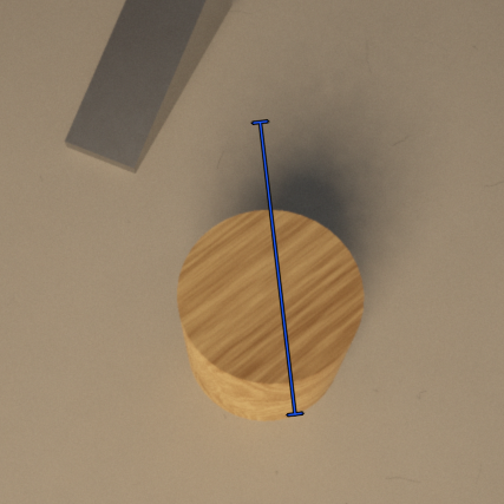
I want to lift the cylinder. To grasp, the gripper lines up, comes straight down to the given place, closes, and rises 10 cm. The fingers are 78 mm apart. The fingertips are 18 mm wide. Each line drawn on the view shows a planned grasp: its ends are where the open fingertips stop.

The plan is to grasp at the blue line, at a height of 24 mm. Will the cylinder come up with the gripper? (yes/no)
yes
